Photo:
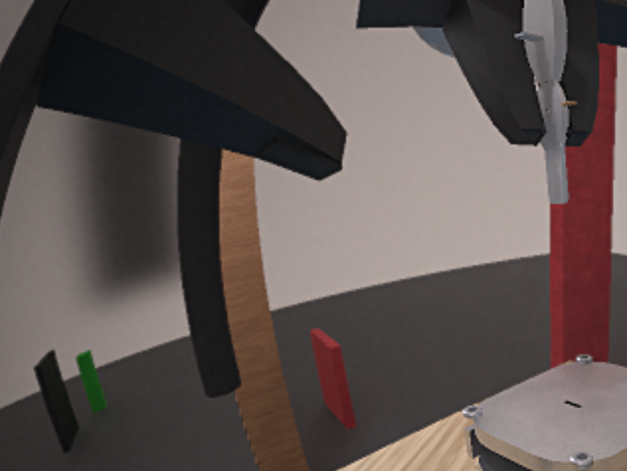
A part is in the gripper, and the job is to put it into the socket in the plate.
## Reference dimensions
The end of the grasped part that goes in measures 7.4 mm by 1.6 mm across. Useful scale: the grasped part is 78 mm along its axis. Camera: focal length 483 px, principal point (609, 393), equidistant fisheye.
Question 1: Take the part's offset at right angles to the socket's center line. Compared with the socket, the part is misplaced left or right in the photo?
Left
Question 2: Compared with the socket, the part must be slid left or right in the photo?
Right
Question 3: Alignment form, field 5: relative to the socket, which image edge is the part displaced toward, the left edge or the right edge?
Left edge
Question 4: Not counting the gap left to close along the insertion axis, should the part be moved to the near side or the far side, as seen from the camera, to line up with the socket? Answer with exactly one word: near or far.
near
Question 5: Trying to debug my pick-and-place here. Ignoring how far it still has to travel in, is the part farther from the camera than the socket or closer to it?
Farther
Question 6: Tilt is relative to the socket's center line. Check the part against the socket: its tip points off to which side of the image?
Right
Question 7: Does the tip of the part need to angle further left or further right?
Further left
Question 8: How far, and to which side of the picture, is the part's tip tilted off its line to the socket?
5° to the right
